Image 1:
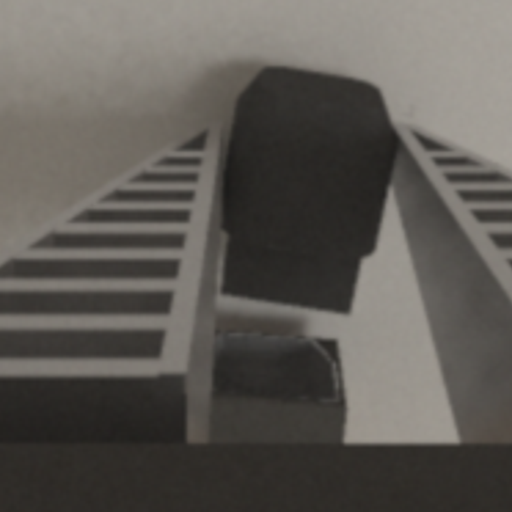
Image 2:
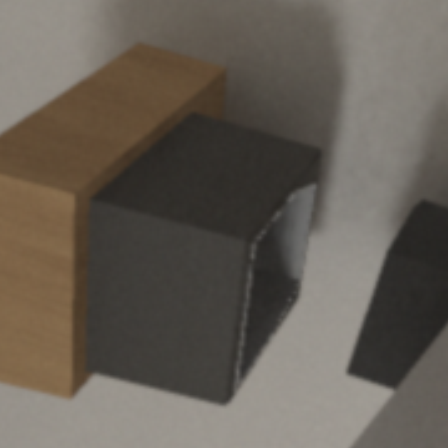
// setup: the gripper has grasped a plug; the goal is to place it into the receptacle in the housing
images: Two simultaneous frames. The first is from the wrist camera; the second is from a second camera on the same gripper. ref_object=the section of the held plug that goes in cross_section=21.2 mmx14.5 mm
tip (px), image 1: (283, 281)
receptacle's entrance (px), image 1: (267, 364)
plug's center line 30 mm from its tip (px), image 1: (316, 115)
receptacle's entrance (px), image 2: (277, 274)
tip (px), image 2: (387, 274)
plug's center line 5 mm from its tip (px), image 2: (425, 288)
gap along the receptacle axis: 11.1 mm
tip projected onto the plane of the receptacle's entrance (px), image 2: (301, 251)
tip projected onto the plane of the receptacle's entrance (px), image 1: (278, 341)

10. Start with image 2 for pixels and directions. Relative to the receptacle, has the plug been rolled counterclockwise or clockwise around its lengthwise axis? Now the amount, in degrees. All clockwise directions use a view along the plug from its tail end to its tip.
0 degrees

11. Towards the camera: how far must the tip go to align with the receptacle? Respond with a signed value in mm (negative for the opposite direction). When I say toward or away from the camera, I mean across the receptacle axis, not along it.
6.1

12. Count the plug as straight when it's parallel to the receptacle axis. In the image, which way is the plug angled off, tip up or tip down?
Tip up

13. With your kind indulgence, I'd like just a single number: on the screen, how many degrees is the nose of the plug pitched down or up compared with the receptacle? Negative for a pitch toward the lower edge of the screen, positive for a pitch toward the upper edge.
+4°

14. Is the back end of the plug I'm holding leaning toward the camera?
No.

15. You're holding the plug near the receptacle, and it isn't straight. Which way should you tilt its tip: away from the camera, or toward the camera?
away

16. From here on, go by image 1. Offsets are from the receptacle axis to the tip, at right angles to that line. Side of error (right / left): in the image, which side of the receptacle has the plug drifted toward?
Right
